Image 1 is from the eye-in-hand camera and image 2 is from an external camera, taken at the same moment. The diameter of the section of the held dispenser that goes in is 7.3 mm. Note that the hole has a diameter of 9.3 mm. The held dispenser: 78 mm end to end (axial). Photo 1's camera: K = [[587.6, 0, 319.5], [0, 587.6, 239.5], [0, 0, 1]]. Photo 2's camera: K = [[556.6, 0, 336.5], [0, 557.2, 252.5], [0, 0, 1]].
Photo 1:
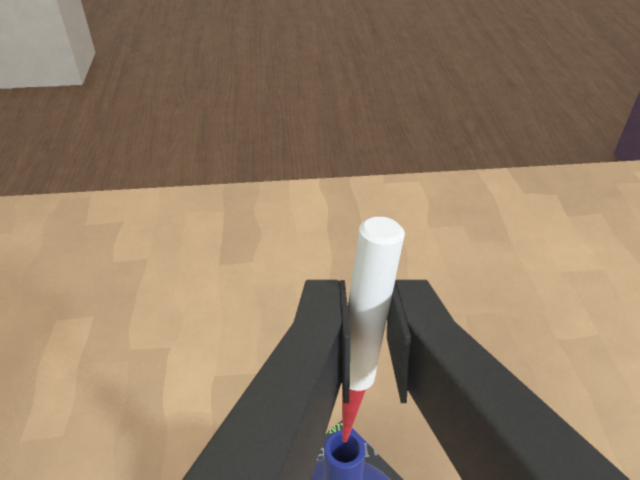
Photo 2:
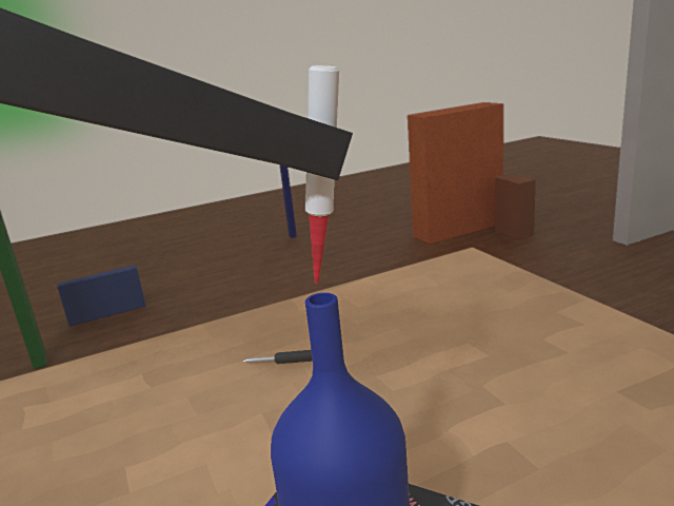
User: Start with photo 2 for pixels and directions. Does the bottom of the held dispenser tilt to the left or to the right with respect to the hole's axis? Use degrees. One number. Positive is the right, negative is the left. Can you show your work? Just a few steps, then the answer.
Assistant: Bottom at (316, 282)
50 mm back along its center line: (321, 151)
If it were straight, that would be at (301, 150)
The difference has a component of 20.0 px to the right
At about 2.91 px/mm, that's 20.0 / 2.91 = 6.9 mm
Its top leans asin(6.9 / 50) = 8° that way, so its bottom points to the left
So: -8
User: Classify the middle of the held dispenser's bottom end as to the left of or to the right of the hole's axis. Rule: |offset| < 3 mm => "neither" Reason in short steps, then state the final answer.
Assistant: Bottom at (316, 282), hole at (321, 299)
Gap along the axis ≈ 7.0 mm
Pushed straight in, it lands at (318, 299)
Its miss has a component of 2.6 px to the left
Scale that way ≈ 2.62 px/mm
Offset = 2.6 / 2.62 = 1.0 mm
So: neither
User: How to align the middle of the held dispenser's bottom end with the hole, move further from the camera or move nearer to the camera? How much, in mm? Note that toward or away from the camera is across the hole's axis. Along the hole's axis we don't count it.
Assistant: 0.0 mm
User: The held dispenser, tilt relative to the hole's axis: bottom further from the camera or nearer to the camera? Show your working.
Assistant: If it were straight, the held dispenser would be seen about 66° from end-on
It's seen about 64° from end-on
Its top leans 66 - 64 = 2° nearer to the camera, so its bottom points further from the camera
So: Further
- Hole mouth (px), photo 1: (344, 448)
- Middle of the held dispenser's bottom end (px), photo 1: (344, 439)
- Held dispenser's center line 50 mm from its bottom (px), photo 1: (366, 318)
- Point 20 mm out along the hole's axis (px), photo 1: (346, 414)
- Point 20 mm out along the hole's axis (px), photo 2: (315, 250)
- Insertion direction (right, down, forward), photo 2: [0.09, 0.93, 0.35]
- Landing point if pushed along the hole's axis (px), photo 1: (344, 451)
